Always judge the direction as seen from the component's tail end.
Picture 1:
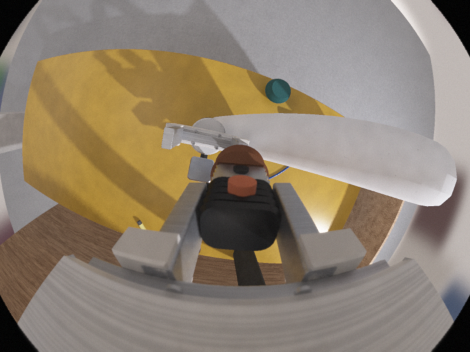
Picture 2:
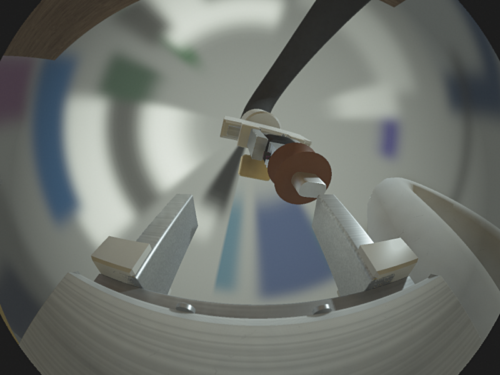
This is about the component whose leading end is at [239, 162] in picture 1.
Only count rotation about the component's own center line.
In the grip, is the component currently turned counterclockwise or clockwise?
clockwise
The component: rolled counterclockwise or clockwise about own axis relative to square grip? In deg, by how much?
clockwise, 4°
